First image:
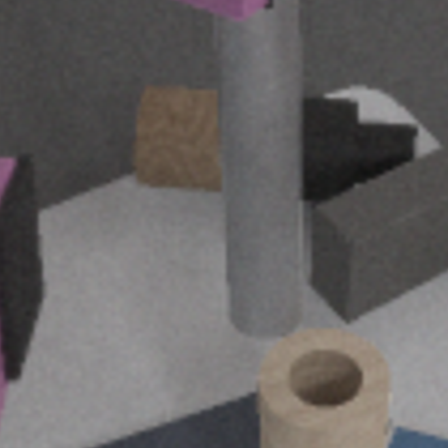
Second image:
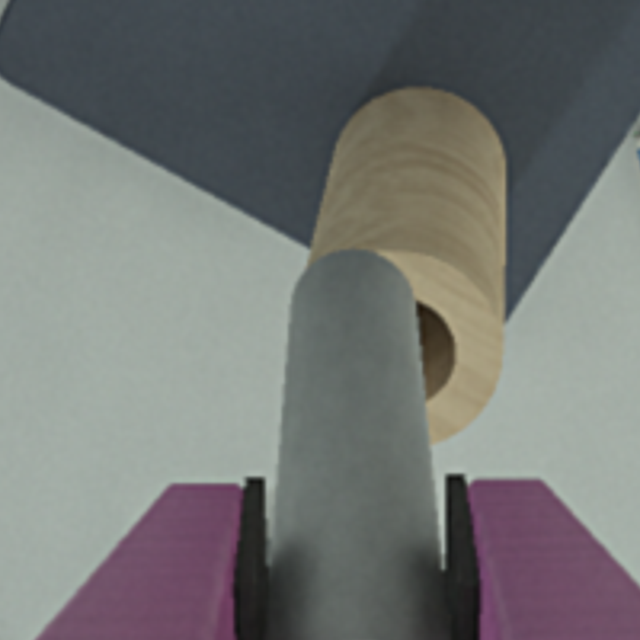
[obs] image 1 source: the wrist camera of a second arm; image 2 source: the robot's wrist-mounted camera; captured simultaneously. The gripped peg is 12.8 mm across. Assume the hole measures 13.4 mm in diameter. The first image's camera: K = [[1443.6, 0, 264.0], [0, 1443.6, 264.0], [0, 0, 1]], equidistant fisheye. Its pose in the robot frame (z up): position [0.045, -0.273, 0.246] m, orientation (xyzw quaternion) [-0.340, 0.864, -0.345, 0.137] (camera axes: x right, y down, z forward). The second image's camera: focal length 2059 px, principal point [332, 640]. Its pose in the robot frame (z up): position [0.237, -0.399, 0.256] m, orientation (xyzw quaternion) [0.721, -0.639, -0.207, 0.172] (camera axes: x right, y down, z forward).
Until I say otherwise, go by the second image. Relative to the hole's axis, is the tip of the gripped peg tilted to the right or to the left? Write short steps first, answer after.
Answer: Tip at [352, 307]
50 mm back along its center line: [355, 491]
If it were straight, that would be at [310, 538]
The difference has a component of 37.6 px to the right
At about 12.43 px/mm, that's 37.6 / 12.43 = 3.0 mm
Its back end leans asin(3.0 / 50) = 3° that way, so its tip points to the left
Final answer: left
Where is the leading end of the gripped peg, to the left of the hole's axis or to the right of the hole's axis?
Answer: left
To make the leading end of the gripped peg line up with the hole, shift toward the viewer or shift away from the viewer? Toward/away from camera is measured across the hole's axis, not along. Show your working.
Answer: The second image: tip at [352, 307], hole at [395, 353]
The first image: tip at [266, 317], hole at [325, 377]
Let g be the gap along the axis, d the offset away from the second image's camera, and s the offset to the right in the second image
s ≈ -5.2 mm
In the second image it looks -4.0 mm out along the axis: 0.39 g + 0.92 d + 0.03 s = -4.0
In the first image it looks 9.9 mm out along the axis: 0.63 g - 0.51 d + 0.58 s = 9.9
Solving: g = 12.7 mm, d = -9.6 mm
Final answer: away
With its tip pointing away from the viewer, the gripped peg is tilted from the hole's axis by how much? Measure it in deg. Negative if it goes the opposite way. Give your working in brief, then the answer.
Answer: If it were straight, the gripped peg would be seen about 22° from end-on
It's seen about 17° from end-on
Its back end leans 22 - 17 = 5° toward the viewer, so its tip points away from the viewer
Final answer: 5
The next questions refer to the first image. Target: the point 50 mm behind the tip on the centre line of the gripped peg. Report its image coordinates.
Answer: [258, 71]
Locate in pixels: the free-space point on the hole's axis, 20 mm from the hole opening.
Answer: [328, 302]
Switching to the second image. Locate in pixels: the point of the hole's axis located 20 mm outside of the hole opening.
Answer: [385, 431]
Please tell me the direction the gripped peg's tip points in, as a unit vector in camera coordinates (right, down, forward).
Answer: [0.00, -0.44, 0.90]
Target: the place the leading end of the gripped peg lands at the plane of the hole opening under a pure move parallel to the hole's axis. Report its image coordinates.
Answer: [361, 263]
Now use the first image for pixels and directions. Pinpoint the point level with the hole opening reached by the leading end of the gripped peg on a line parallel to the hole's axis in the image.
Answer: [266, 364]
